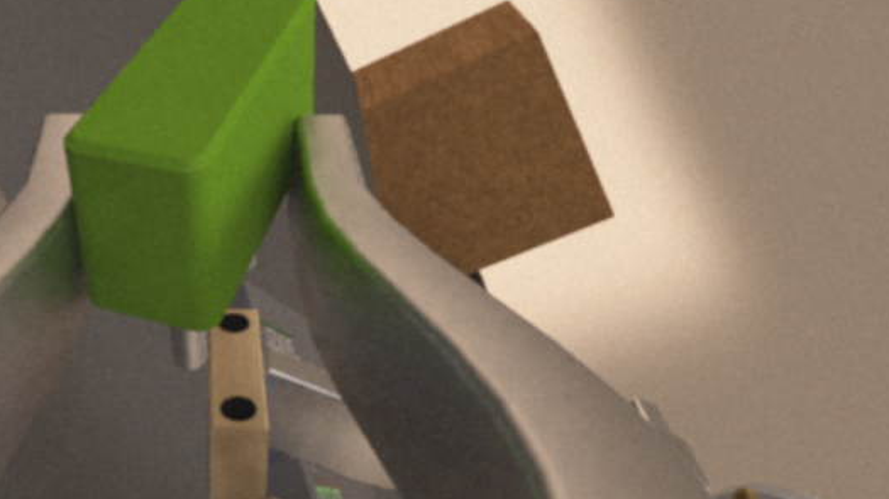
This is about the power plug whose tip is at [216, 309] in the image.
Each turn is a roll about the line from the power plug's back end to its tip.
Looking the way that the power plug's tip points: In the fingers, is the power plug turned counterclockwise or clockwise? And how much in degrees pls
clockwise, 22 deg

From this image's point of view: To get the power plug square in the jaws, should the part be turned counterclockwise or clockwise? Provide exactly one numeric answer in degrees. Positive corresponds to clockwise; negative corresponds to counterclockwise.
-22

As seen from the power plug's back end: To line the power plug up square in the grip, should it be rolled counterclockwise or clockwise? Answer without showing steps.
counterclockwise
